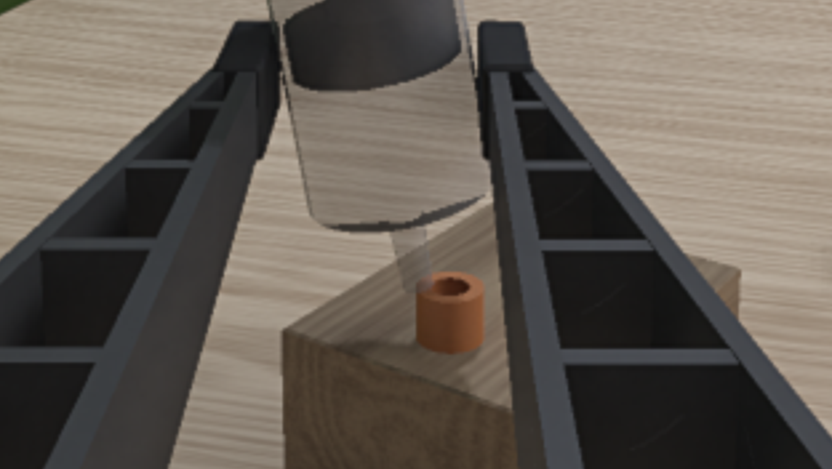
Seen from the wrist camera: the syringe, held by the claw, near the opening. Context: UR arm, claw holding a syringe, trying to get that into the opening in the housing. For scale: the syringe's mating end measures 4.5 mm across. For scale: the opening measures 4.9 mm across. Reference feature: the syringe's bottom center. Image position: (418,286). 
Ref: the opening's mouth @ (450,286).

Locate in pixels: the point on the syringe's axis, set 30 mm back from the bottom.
(375,53)
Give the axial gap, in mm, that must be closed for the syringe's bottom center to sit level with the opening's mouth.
0.5 mm
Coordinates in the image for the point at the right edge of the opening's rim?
(470,286)
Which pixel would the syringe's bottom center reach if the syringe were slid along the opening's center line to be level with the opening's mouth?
(418,289)
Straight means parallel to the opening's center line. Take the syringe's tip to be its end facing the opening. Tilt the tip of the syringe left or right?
Left
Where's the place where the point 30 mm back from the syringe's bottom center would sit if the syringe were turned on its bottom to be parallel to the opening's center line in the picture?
(417,49)
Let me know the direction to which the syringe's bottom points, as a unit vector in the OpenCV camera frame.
[0.17, 0.96, 0.22]
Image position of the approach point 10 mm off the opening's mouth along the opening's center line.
(450,210)
